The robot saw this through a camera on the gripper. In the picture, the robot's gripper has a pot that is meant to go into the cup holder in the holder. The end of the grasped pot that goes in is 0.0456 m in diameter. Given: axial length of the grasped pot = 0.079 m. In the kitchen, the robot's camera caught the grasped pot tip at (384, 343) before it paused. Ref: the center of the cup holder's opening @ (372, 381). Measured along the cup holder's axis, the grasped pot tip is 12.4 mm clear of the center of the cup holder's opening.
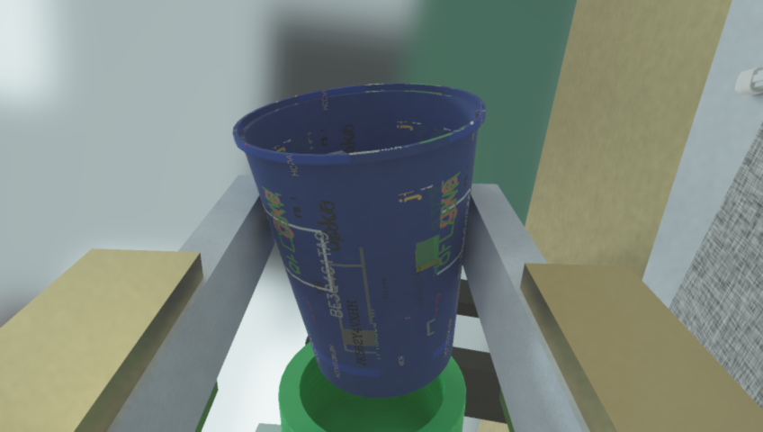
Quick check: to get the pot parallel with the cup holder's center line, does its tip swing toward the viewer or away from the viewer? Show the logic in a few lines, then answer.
If it were straight, the pot would be seen about 50° from end-on
It's seen about 48° from end-on
Its rear end leans 50 - 48 = 2° toward the viewer, so its tip points away from the viewer
So: Toward

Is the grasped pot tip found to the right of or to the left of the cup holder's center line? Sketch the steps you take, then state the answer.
Tip at (384, 343), cup holder at (372, 381)
Gap along the axis ≈ 12.4 mm
Pushed straight in, it lands at (383, 372)
Its miss has a component of 11.2 px to the right
Scale that way ≈ 2.92 px/mm
Offset = 11.2 / 2.92 = 3.8 mm
So: Right

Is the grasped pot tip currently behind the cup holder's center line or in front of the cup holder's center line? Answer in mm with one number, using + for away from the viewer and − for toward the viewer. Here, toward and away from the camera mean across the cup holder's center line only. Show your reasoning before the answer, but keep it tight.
Tip at (384, 343), cup holder at (372, 381)
Gap along the axis ≈ 12.4 mm
Pushed straight in, it lands at (383, 372)
Its miss has a component of 9.3 px away from the viewer
Scale that way ≈ 2.13 px/mm
Offset = 9.3 / 2.13 = 4.4 mm
So: 4.4

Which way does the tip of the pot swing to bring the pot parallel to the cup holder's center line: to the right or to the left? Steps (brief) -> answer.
Tip at (384, 343)
50 mm back along its center line: (369, 211)
If it were straight, that would be at (385, 207)
The difference has a component of 16.0 px to the left
At about 3.46 px/mm, that's 16.0 / 3.46 = 4.6 mm
Its rear end leans asin(4.6 / 50) = 5° that way, so its tip points to the right
So: Left
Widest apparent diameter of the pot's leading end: 136 px
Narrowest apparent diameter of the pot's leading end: 95 px
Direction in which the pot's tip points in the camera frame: [0.08, 0.88, 0.46]
